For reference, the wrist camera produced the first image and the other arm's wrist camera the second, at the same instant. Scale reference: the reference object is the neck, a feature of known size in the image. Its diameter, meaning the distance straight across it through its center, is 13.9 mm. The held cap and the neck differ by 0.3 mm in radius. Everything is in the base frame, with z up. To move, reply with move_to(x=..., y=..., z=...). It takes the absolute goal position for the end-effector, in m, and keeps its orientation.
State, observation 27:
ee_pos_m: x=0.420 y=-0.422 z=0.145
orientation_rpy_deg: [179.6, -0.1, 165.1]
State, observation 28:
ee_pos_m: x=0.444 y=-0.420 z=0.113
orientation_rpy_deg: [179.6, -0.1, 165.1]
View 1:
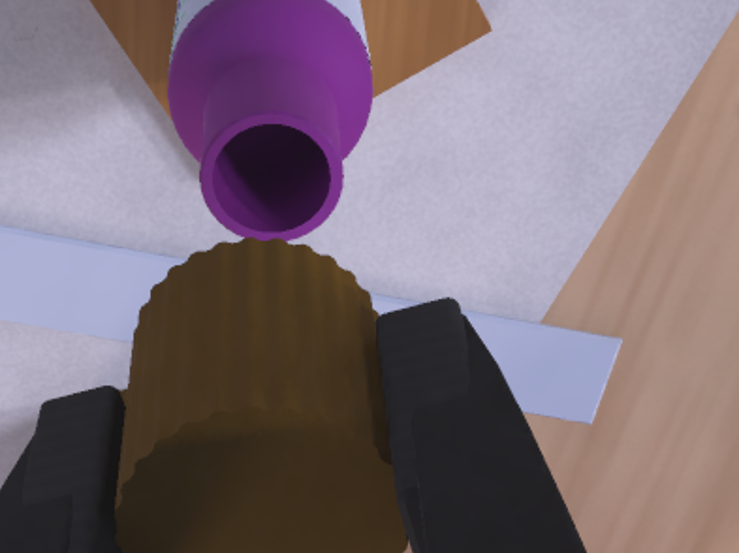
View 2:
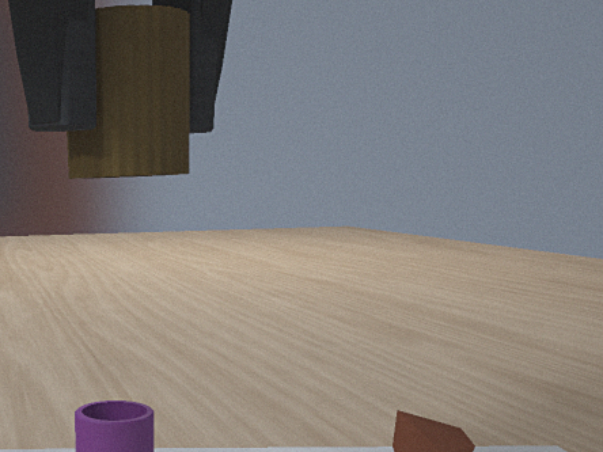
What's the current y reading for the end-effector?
-0.420
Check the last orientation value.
[179.6, -0.1, 165.1]
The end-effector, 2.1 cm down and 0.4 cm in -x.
move_to(x=0.440, y=-0.420, z=0.092)
